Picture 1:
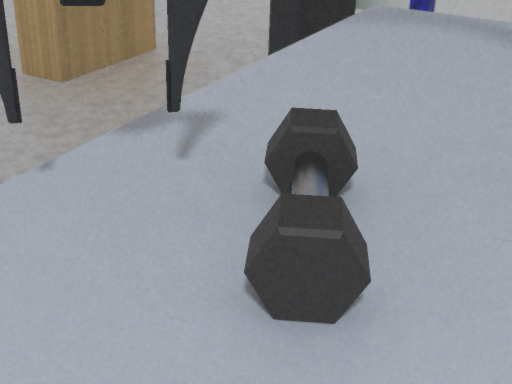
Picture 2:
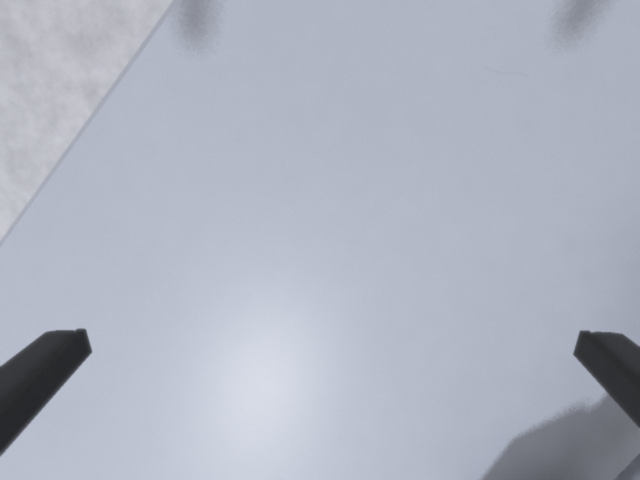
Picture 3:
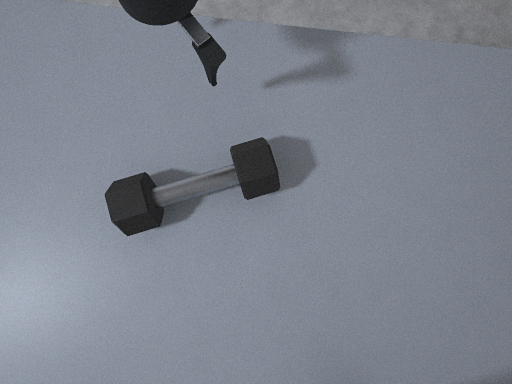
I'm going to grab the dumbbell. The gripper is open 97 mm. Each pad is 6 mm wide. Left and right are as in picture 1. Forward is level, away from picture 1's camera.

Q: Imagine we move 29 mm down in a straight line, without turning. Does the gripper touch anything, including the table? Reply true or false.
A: false
